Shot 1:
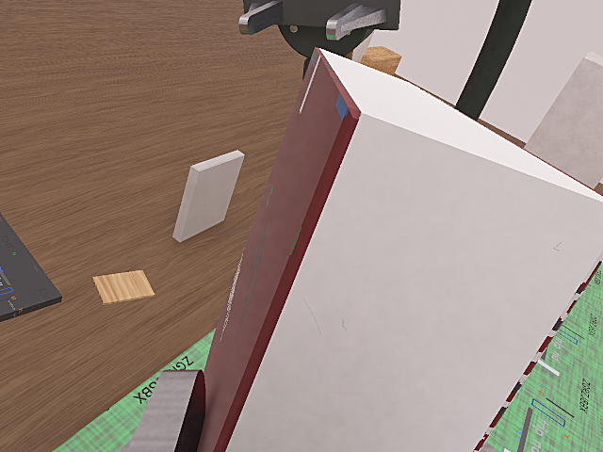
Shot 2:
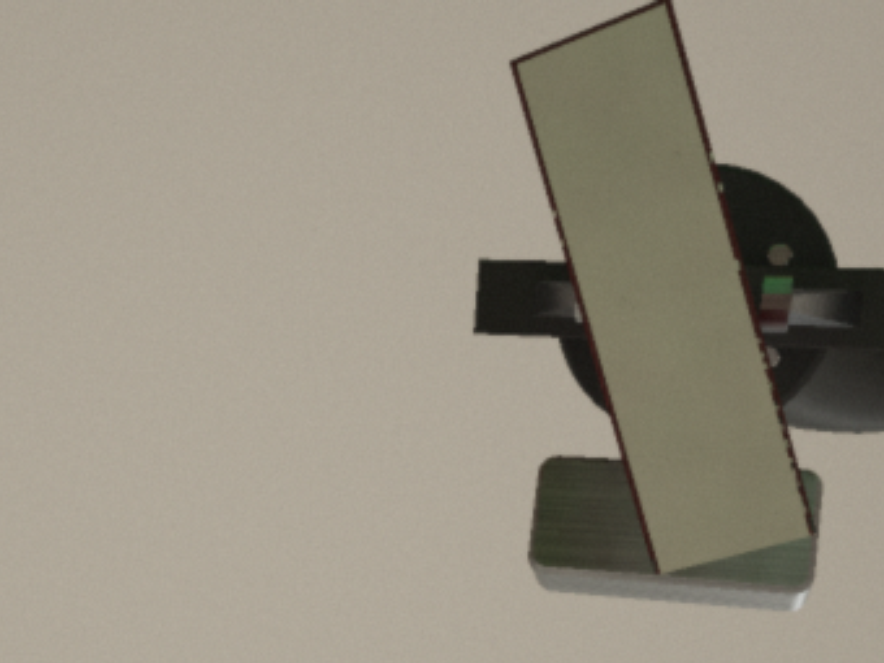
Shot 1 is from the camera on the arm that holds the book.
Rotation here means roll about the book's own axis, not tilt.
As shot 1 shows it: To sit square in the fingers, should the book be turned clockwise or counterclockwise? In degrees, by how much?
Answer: counterclockwise, 20.7 degrees
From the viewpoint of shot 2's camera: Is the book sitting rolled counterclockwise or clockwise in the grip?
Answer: counterclockwise
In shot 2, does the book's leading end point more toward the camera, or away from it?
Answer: toward
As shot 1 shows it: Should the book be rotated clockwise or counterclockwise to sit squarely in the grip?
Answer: counterclockwise
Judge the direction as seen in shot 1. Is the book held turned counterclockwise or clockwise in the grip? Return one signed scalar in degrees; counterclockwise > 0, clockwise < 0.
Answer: -20.7
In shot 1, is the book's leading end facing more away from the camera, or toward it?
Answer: away
